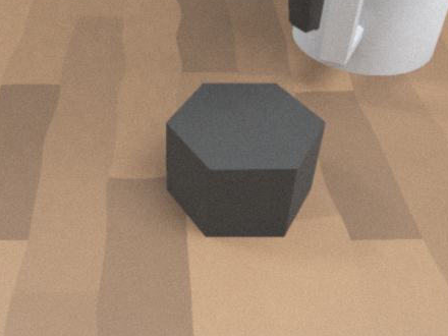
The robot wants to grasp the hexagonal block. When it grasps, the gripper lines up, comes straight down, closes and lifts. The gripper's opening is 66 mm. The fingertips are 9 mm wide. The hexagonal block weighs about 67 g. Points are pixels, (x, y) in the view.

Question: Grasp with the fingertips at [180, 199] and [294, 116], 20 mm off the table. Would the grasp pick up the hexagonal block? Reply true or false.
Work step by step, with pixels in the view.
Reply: Way in: clear.
The fingers overlap it by 14 mm from their tips.
Width at the pads: 53 mm
Once gripped, the pads press on it about 15° from head-on.
Weight: about 67 g
Center of mass: [242, 157], 1 mm horizontally from the middle of where it's gripped
The pads can hold that.
Answer: true
